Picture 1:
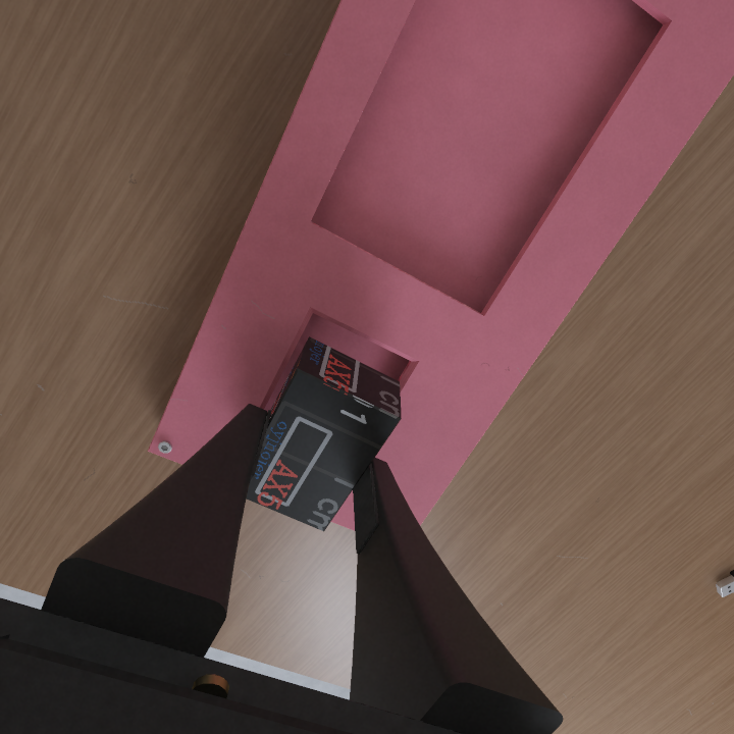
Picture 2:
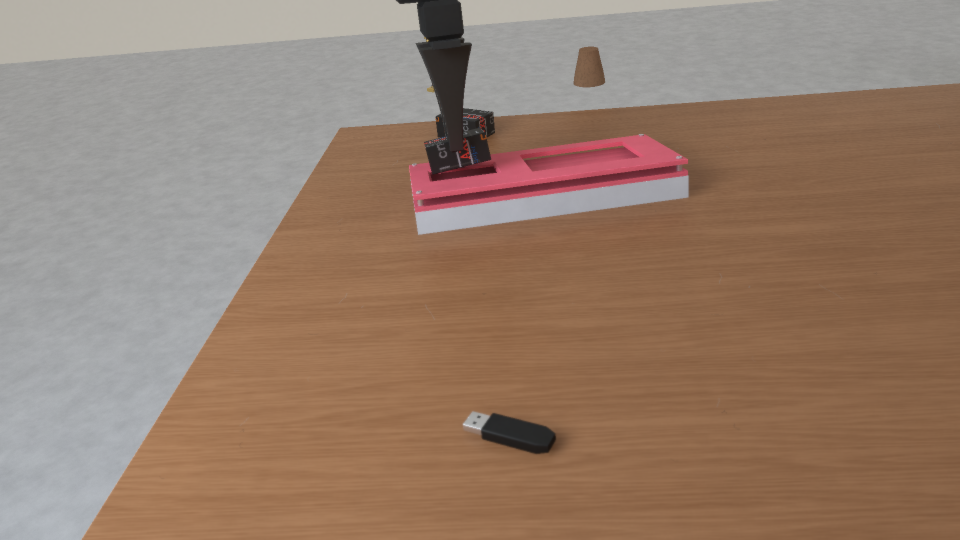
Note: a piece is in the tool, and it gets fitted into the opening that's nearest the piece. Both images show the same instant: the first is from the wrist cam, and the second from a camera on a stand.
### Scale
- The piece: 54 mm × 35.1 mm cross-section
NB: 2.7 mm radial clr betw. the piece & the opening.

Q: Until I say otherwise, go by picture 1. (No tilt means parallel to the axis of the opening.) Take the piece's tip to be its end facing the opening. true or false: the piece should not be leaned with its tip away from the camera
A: false

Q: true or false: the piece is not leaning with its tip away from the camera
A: true

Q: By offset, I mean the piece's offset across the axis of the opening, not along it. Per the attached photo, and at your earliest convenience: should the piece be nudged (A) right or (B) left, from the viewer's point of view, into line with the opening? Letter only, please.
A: A

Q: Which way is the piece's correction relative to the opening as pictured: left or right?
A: Right

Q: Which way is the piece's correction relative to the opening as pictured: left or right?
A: Right

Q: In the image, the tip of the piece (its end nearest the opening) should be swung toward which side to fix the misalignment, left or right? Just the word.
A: left

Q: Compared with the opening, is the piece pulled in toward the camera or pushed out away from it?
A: Pushed out

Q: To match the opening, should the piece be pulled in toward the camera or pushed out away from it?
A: Pulled in

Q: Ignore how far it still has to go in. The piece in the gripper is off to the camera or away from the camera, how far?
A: Away from the camera, 1 mm.
